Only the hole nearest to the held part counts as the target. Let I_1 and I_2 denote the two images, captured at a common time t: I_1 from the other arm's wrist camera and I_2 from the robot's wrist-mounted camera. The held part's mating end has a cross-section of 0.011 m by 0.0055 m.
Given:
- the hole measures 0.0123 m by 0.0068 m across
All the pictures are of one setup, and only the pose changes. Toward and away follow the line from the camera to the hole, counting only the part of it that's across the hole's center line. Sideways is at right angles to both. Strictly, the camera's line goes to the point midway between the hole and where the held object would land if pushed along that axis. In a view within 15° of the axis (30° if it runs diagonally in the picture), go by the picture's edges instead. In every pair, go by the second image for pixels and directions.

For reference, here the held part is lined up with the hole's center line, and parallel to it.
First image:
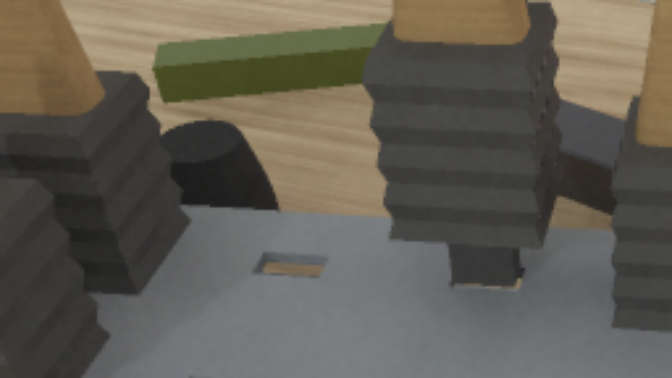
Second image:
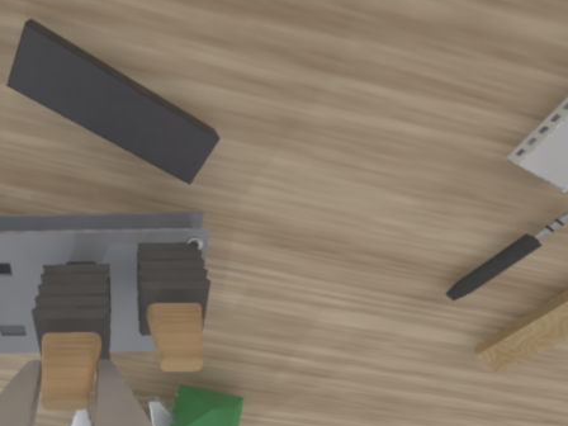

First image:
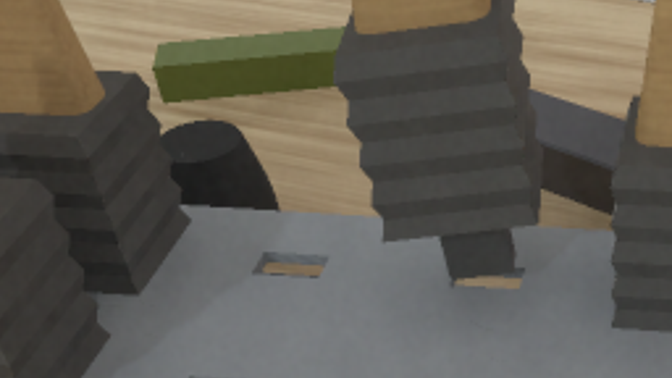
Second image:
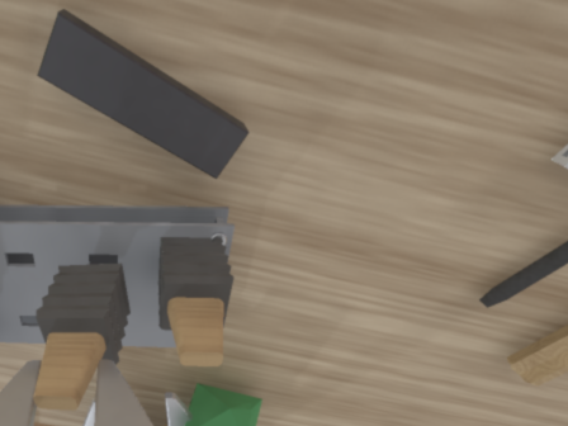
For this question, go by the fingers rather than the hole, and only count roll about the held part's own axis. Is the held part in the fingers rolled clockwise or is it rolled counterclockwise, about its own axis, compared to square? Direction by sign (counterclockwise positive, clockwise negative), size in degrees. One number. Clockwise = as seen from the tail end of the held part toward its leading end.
8
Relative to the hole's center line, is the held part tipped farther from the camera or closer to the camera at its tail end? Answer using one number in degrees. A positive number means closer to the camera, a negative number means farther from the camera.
-1

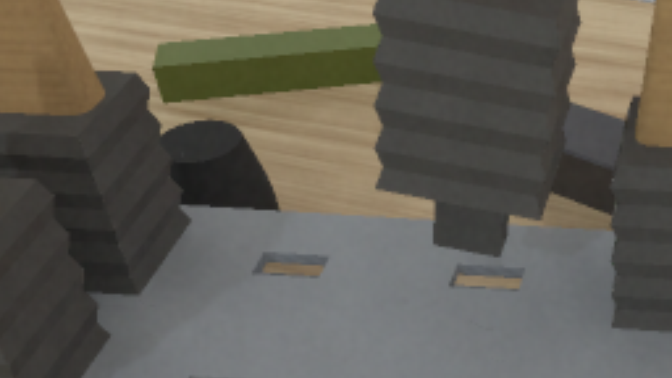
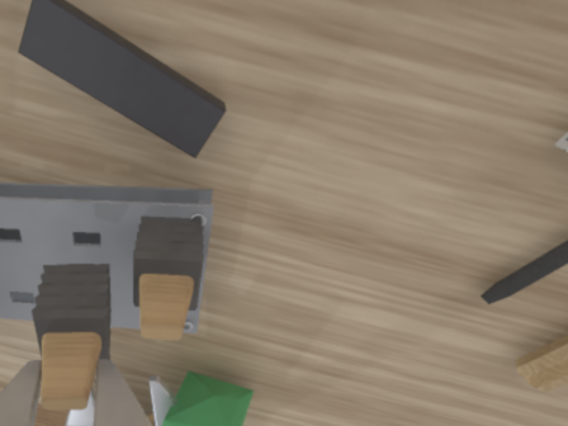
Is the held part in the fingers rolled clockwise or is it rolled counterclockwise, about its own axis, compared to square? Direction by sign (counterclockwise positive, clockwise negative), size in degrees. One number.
0
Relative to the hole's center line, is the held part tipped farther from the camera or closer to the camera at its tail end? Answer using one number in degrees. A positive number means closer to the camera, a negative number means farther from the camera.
3
